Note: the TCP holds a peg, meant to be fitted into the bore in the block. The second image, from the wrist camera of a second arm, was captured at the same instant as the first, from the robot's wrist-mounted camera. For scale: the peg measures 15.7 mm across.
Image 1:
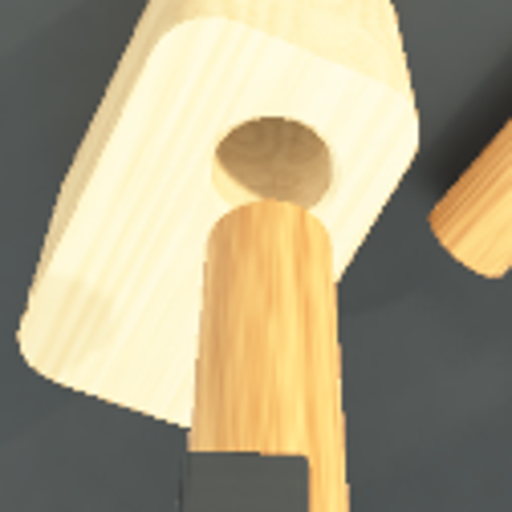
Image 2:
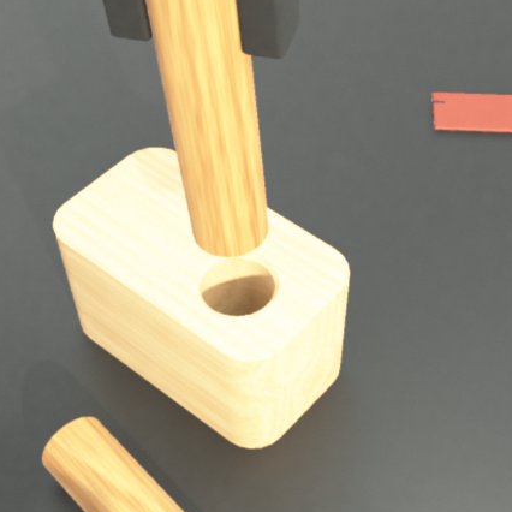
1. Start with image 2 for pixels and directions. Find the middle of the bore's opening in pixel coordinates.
(237, 283)
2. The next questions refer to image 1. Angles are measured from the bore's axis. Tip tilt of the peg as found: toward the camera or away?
As found, the tip is tilted 4° toward the camera.
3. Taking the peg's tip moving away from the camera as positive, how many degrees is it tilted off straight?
-4°
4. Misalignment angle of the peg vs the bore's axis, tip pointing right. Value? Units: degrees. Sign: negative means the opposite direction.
0
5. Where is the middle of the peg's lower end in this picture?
(269, 250)
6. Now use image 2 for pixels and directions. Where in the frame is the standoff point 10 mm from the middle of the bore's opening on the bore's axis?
(235, 253)
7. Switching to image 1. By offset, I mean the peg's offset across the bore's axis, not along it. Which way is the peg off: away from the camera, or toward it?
away
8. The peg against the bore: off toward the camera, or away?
away
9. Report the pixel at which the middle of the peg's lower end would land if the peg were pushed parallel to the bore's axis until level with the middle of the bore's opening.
(269, 179)
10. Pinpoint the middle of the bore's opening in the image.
(272, 173)
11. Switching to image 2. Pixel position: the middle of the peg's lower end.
(230, 229)
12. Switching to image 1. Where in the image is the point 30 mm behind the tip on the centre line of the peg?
(266, 437)
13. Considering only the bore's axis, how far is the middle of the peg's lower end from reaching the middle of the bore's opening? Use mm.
16.7 mm
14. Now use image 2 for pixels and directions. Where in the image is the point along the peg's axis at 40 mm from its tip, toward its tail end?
(205, 63)
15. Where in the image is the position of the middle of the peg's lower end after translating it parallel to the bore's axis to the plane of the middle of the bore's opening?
(233, 281)
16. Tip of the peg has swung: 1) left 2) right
2
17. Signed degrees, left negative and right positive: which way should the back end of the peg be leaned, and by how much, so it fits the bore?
+4°
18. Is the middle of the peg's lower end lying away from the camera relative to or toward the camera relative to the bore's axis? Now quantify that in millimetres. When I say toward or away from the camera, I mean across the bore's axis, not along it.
Away, 0.6 mm
